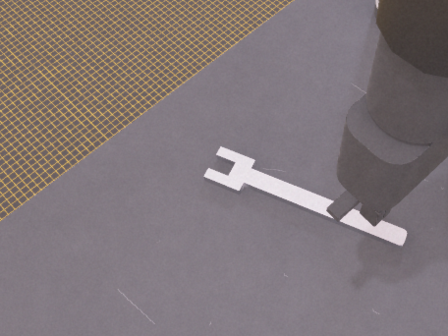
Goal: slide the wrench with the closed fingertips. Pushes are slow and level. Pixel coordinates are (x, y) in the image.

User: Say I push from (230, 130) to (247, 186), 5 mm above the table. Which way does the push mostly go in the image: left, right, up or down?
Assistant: down

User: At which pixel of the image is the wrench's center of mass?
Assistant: (296, 197)

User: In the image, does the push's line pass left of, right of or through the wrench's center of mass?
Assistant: Left of it

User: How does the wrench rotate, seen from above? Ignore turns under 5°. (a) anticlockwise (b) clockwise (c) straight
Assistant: a
